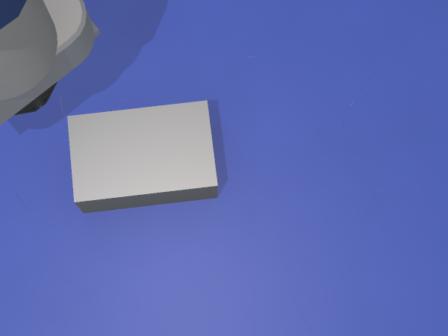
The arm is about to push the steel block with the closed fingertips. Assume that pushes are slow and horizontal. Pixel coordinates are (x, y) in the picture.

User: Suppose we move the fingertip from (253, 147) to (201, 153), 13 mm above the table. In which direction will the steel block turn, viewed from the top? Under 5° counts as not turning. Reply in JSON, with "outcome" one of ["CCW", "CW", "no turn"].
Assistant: {"outcome": "no turn"}
